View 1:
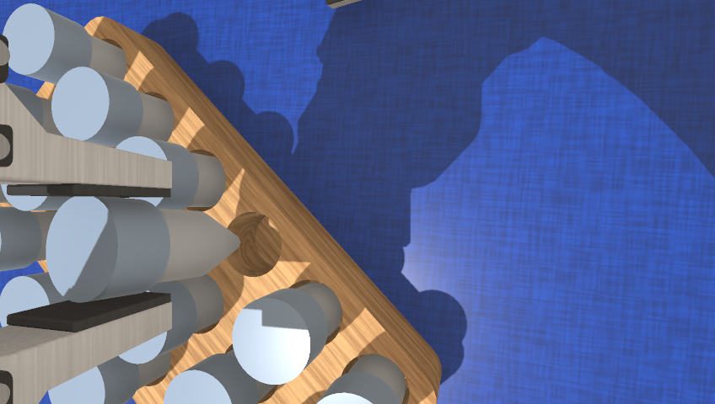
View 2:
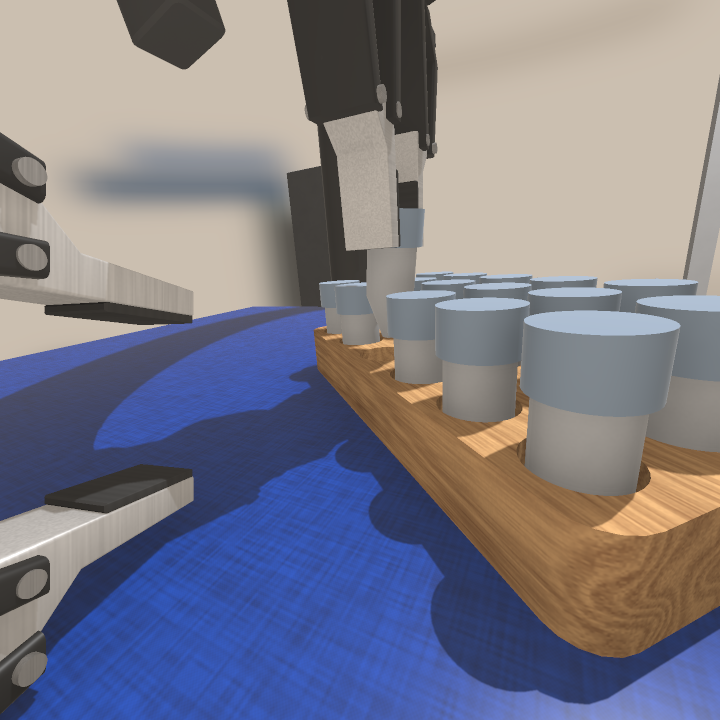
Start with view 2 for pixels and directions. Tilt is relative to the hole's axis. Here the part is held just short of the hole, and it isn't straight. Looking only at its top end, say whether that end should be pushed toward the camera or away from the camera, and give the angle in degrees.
Away from the camera, 6°
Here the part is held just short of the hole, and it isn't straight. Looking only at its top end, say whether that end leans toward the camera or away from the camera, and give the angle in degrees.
Toward the camera, 6°
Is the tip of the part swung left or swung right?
It's swung left.
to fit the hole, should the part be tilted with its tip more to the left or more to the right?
right
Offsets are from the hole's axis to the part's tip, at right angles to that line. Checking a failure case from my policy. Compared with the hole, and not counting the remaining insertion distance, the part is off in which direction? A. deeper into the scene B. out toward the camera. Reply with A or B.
B
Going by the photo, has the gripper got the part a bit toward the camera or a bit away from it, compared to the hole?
A bit toward the camera, 2.1 mm.
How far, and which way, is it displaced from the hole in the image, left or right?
1.3 mm right
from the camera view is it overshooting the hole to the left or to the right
to the right
